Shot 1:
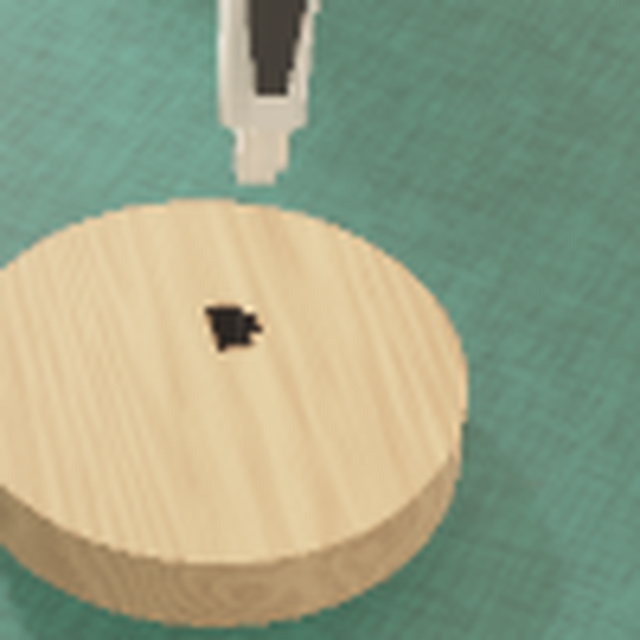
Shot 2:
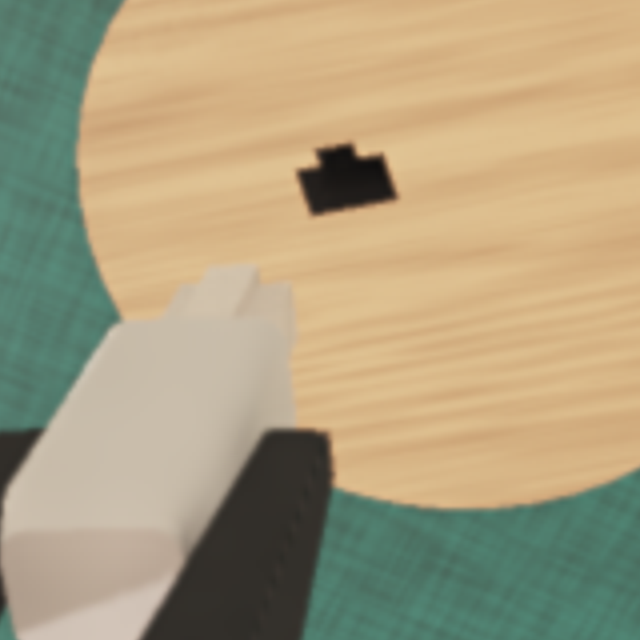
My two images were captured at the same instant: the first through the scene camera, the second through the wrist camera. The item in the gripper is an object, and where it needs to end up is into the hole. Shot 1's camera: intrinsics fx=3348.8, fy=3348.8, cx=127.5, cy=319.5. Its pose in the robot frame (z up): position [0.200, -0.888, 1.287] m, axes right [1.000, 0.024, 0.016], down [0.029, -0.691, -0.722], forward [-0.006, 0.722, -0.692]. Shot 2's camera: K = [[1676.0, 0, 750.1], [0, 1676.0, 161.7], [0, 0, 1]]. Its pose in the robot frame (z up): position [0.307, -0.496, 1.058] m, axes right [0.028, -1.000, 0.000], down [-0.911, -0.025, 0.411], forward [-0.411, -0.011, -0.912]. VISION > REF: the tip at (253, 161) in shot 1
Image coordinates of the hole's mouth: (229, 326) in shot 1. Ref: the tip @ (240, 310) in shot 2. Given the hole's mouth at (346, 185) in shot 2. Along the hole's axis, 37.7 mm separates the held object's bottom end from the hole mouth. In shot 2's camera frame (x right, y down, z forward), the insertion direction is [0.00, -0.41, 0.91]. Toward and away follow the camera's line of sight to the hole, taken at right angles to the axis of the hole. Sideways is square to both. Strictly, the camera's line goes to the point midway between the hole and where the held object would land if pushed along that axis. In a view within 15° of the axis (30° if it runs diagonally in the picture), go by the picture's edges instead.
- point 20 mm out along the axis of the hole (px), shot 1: (233, 246)
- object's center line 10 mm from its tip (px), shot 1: (257, 119)
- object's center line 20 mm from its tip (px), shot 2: (190, 408)
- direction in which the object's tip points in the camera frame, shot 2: [-0.04, -0.39, 0.92]
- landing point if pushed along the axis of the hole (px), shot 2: (323, 164)
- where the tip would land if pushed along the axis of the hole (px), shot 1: (244, 316)

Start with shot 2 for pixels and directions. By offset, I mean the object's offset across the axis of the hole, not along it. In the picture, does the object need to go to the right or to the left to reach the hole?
It needs to go to the right.

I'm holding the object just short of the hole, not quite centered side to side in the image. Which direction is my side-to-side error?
Leftward.

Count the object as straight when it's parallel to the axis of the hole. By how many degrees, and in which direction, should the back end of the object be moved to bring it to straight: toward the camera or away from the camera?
2°, away from the camera

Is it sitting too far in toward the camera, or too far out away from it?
Too far in toward the camera

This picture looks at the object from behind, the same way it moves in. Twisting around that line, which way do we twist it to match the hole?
Counterclockwise.

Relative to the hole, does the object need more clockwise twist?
No.

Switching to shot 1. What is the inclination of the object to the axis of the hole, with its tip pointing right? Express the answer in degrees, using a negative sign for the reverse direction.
-2

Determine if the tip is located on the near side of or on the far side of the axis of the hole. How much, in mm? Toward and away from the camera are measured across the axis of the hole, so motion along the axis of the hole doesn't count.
3 mm to the far side

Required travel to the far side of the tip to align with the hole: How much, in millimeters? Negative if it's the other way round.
-3
